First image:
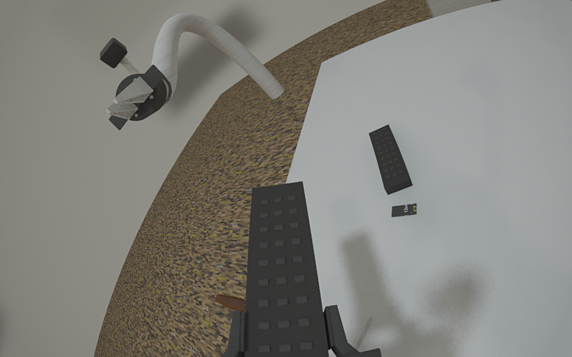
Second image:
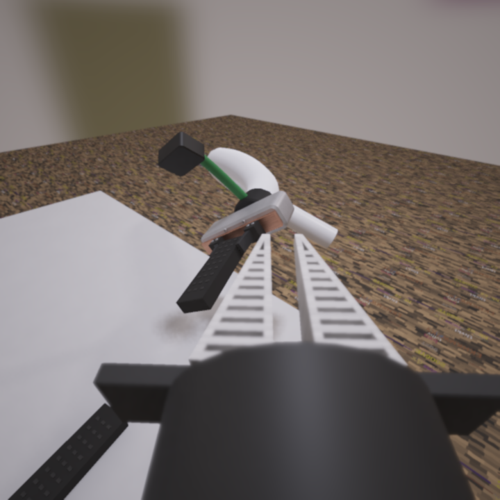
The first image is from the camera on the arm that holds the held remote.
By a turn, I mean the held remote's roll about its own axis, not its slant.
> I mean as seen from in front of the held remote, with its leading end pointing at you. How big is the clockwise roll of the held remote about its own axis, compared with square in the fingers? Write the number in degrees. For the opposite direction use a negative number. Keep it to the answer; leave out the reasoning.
6
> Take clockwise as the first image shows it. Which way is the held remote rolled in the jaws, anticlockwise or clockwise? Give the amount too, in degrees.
6 degrees anticlockwise
